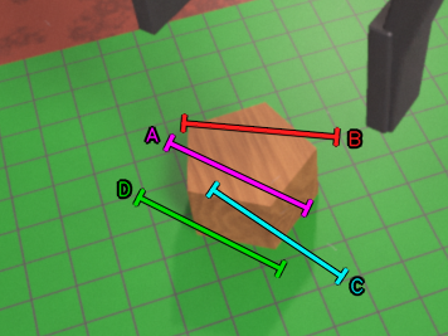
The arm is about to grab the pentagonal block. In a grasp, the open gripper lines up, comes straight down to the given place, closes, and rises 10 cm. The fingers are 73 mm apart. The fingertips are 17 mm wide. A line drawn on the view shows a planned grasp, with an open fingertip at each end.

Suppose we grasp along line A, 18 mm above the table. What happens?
It's held firmly, and lifts cleanly.
